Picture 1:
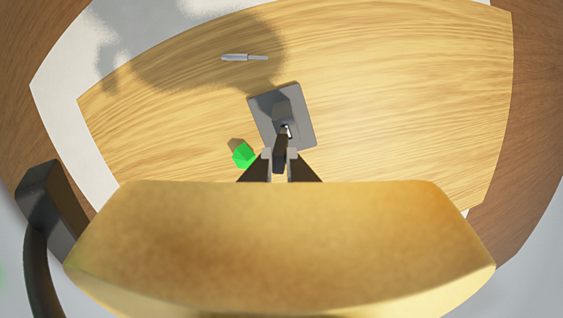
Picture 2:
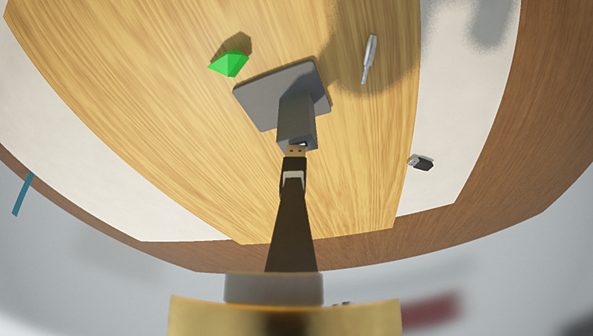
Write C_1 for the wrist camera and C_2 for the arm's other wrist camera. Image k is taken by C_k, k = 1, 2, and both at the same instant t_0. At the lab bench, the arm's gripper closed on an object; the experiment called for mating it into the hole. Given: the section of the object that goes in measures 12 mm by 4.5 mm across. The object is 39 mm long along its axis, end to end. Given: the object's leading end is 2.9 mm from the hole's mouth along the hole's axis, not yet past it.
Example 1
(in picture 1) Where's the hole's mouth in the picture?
(286,132)

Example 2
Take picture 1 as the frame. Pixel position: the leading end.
(284,134)

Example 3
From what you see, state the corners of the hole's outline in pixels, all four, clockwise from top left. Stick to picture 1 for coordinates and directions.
(281,125), (287,123), (292,138), (286,140)

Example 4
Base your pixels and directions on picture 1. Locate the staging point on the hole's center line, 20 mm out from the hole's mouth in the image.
(287,143)

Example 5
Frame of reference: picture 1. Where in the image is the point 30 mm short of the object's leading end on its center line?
(279,156)

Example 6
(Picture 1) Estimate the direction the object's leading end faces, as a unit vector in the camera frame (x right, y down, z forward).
[0.12, -0.55, 0.82]

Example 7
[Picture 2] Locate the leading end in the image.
(296,147)

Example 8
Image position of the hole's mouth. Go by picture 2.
(297,145)

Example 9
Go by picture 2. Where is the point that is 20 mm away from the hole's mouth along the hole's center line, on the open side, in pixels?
(297,170)

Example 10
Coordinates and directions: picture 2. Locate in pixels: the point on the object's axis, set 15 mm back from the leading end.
(294,164)

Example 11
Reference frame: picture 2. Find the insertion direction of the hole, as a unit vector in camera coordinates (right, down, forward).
[0.00, -0.81, 0.59]

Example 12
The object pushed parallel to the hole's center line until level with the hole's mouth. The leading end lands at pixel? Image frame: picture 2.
(296,144)

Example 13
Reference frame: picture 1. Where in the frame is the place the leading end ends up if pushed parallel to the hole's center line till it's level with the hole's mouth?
(284,133)

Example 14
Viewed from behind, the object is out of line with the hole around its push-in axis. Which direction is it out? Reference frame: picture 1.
Clockwise

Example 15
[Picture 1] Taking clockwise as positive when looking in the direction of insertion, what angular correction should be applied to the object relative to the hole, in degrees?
-18.4°

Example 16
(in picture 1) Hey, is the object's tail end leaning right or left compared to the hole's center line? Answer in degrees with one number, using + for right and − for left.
-7.2

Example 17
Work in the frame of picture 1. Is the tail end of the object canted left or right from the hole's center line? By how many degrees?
left, 7.2°

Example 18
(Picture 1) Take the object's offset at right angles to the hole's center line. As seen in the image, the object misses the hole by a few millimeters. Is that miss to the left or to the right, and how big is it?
To the left, 1.9 mm

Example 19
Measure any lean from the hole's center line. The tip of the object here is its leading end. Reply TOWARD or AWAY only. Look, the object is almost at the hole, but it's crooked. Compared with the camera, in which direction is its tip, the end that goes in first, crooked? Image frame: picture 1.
TOWARD

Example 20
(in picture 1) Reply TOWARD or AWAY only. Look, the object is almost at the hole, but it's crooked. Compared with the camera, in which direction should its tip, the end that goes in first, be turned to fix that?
AWAY
